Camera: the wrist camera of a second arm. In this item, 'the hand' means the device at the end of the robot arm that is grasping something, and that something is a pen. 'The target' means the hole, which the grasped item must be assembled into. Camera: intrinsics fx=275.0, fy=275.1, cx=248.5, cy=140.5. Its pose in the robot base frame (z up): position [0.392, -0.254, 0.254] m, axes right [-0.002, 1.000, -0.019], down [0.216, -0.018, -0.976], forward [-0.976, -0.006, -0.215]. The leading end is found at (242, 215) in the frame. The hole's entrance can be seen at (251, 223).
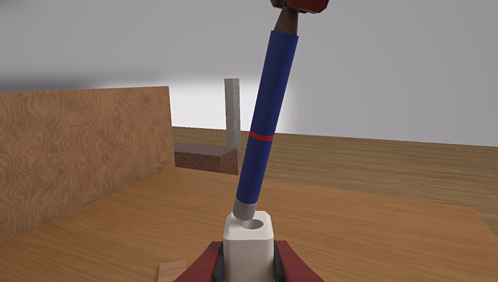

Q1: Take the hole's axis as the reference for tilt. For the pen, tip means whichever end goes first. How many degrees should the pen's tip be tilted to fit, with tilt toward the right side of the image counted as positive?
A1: 12.0°
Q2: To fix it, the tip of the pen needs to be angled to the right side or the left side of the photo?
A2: It needs to be angled to the right side.
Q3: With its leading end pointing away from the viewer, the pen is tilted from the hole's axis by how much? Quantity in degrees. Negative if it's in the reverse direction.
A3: +14.5
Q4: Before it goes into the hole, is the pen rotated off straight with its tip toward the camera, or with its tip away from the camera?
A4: It's rotated with its tip away from the camera.
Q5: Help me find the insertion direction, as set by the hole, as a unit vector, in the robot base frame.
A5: [0.08, 0.00, -1.00]
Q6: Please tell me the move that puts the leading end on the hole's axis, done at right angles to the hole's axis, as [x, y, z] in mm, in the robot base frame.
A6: [1.6, 3.6, 0.1]
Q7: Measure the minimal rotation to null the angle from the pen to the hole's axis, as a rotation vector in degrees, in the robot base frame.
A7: [12, -14, 1]
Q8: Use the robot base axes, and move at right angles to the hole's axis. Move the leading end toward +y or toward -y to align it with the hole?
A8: +y
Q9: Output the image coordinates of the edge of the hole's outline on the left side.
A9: (239, 224)
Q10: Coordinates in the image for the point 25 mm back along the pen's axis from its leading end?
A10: (255, 161)
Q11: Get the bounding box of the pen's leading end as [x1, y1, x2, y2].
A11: [234, 209, 251, 220]
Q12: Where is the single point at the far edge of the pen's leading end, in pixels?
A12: (243, 210)
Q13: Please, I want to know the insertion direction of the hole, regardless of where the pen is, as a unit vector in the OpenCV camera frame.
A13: [0.02, 0.99, 0.14]
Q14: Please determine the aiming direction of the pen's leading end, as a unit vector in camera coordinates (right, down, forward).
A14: [-0.20, 0.91, 0.37]
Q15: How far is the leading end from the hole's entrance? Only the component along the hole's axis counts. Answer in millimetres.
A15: 3.1 mm
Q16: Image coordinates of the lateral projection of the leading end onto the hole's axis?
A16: (251, 216)
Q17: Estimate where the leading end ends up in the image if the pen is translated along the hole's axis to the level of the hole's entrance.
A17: (243, 222)
